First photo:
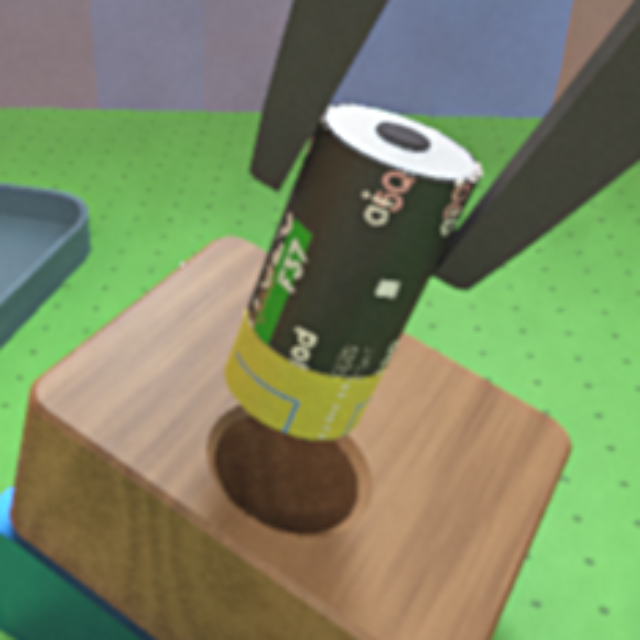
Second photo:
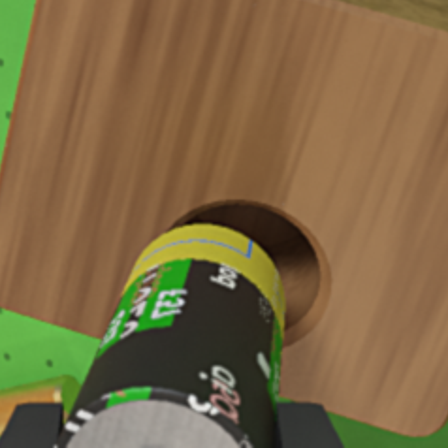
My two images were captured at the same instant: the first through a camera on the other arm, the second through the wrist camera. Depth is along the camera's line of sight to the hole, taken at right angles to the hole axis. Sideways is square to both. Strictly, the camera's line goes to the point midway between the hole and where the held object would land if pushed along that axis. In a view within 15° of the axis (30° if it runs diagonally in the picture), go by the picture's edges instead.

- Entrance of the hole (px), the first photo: (290, 463)
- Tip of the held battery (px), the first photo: (292, 391)
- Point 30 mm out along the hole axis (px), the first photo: (344, 350)
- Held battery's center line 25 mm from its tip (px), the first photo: (342, 276)
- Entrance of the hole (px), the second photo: (241, 278)
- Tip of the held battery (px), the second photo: (206, 298)
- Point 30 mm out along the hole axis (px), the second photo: (225, 394)
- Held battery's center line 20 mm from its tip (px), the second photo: (190, 361)
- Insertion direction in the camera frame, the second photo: [0.15, -0.30, 0.94]
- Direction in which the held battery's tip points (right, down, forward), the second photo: [0.15, -0.14, 0.98]
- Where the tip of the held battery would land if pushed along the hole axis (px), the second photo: (214, 255)
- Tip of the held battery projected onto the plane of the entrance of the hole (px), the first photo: (271, 437)
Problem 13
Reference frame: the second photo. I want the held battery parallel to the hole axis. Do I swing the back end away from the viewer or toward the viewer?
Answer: Away
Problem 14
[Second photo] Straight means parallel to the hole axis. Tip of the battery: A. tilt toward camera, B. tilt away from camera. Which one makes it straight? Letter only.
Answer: A
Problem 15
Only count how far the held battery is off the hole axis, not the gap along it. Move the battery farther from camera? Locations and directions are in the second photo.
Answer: Yes
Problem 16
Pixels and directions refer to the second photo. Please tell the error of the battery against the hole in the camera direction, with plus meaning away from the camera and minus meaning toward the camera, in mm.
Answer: -3.8 mm
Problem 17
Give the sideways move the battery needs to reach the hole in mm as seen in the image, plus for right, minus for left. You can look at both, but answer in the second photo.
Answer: +5.4 mm
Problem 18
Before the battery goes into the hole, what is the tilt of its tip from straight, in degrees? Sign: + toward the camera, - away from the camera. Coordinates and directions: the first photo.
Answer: +9°
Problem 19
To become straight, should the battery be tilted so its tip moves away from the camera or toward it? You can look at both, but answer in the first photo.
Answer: It should be tilted so its tip moves away from the camera.
